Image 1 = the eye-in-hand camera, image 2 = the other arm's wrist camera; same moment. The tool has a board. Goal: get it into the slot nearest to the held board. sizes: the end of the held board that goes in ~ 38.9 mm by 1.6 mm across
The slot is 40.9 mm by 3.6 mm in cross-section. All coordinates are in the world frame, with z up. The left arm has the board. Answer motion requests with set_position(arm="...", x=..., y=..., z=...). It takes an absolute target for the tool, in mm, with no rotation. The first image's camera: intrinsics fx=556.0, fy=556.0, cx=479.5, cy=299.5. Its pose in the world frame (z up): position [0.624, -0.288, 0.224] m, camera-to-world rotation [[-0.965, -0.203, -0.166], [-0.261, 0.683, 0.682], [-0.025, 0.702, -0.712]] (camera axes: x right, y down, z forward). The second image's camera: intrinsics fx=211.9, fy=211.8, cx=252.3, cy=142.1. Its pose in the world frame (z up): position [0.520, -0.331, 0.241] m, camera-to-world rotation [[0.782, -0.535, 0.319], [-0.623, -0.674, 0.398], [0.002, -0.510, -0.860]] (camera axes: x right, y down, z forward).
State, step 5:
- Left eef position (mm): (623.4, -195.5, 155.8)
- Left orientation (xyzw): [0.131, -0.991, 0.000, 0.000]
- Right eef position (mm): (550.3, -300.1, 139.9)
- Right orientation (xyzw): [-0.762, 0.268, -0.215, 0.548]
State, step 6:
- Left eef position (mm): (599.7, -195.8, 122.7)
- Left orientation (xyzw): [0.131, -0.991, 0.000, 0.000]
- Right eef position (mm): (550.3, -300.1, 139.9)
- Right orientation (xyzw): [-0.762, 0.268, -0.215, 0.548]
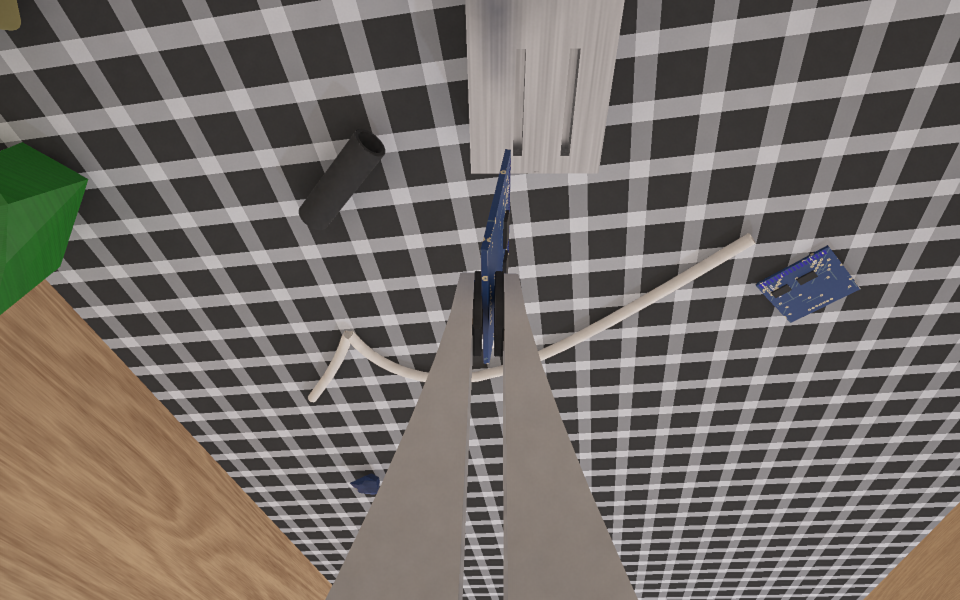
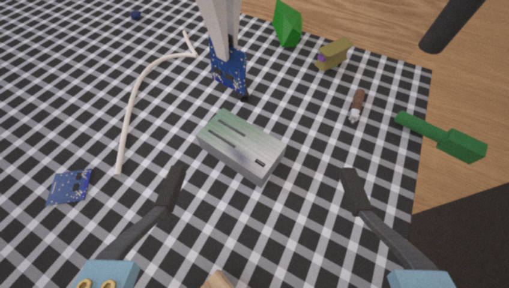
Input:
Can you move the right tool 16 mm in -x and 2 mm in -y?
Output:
set_position(arm="right", x=534.3, y=-302.1, z=139.9)
